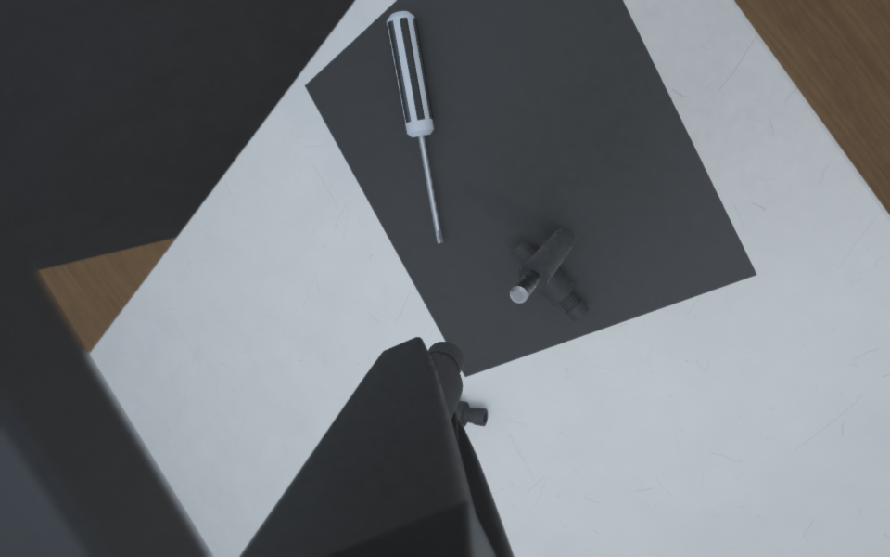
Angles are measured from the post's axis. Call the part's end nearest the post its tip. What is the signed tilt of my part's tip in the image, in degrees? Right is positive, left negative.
-9°
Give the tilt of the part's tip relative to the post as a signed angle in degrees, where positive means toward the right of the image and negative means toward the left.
-9°
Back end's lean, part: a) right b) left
a
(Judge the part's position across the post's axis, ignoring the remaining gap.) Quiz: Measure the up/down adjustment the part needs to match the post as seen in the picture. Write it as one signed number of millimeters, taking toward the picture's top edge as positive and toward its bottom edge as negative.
+5 mm
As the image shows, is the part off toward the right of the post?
No
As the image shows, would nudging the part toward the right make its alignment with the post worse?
No
